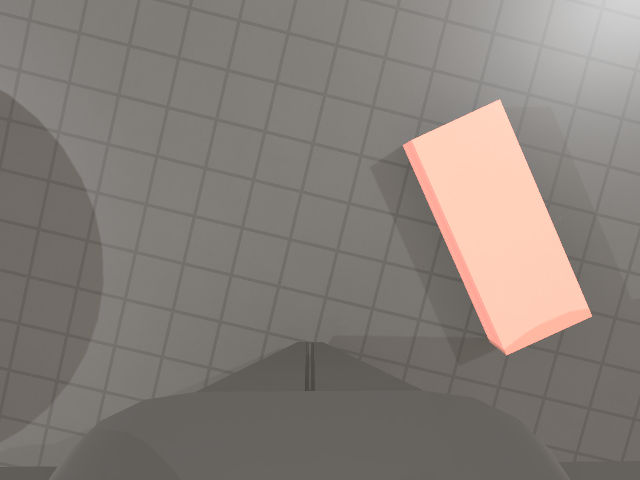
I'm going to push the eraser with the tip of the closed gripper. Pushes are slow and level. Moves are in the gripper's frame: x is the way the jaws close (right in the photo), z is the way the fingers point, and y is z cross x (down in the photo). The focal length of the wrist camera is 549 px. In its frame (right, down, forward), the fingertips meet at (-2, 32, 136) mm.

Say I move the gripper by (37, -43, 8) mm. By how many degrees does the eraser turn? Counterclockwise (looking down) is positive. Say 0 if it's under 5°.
-19

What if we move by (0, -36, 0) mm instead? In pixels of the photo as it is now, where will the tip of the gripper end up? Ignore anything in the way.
(309, 225)

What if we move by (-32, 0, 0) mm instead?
(178, 369)

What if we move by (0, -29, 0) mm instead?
(309, 253)
